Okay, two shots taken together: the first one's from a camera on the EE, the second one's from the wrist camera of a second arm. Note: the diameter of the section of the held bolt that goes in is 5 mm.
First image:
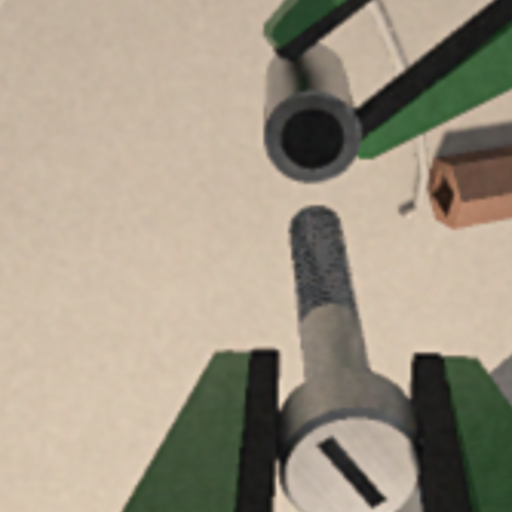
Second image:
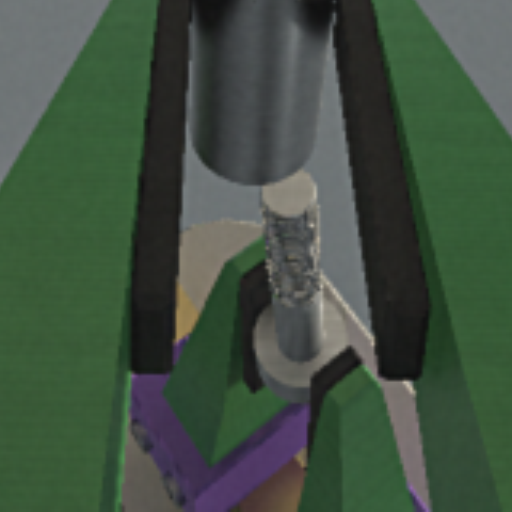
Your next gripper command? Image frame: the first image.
Tilt the held bolt's back end 6.4° to the near side, pivoting on its tip. Move the held bolt 1 mm right and 4 mm to the near side. Then slide it straight in.
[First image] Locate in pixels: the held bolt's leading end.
(315, 227)
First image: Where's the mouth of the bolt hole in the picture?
(312, 139)
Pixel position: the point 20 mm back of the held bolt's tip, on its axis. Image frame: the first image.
(334, 353)
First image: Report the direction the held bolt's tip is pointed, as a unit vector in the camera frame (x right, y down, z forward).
[-0.07, -0.39, 0.92]
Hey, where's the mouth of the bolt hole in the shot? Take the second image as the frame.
(252, 130)
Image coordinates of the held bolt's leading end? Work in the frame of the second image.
(287, 190)
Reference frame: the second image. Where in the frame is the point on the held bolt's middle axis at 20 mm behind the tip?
(297, 298)
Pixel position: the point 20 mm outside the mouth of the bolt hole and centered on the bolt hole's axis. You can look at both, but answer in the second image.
(242, 263)
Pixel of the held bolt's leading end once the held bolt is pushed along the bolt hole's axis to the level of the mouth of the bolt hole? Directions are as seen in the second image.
(298, 102)
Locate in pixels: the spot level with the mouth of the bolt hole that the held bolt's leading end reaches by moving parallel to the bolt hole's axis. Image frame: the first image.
(310, 181)
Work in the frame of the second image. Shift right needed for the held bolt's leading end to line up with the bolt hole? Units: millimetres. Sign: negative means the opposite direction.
-3
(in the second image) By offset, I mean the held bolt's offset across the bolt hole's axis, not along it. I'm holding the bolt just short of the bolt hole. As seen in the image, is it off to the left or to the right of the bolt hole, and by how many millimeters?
To the right, 3 mm
